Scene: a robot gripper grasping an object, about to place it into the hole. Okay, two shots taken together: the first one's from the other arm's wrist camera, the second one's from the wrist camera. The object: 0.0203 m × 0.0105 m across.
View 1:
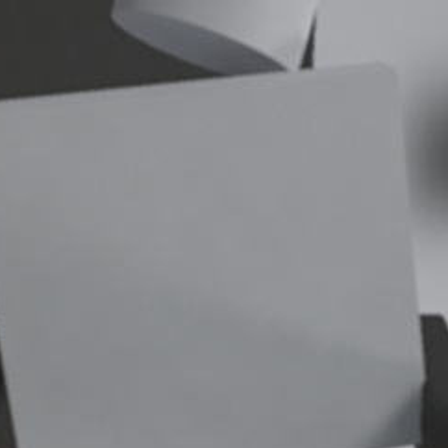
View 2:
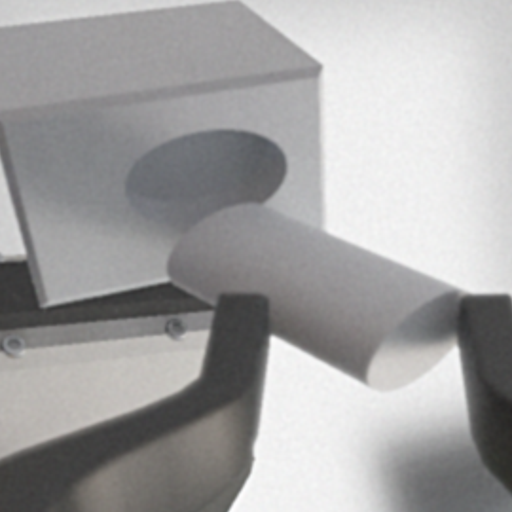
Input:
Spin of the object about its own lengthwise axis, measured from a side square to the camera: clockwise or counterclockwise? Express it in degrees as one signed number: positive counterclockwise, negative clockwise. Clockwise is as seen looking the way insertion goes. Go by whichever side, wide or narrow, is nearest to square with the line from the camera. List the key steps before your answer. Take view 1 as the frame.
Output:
Across its tip, its midline runs from [113, 14] to [292, 81]
Square to the camera, that would run from [112, 19] to [295, 78]
So it's rolled about 8° counterclockwise
=> 8
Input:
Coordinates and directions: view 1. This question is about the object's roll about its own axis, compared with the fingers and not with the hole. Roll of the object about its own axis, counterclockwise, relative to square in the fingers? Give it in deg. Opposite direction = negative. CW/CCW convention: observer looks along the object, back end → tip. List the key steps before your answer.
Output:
Across its tip, its midline runs from [113, 14] to [292, 81]
Square in the fingers, that would run from [113, 14] to [292, 81]
So it's rolled about 0°
=> 0
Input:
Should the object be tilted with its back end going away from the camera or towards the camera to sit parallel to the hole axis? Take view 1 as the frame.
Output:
towards
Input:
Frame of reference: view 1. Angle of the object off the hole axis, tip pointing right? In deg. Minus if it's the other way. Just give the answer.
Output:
-24
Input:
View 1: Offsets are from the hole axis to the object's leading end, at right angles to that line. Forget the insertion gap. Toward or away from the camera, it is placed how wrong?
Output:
Too much toward the camera
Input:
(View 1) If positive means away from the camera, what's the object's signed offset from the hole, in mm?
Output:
-7.8 mm
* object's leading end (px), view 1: [205, 49]
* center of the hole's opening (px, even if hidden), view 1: [193, 111]
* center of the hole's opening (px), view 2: [208, 178]
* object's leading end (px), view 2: [223, 245]
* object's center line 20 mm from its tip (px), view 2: [327, 294]
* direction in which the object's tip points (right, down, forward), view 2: [-0.73, -0.43, 0.54]
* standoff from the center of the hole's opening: 4.4 mm
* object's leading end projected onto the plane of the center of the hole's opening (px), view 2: [215, 232]
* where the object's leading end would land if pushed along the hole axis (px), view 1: [210, 92]
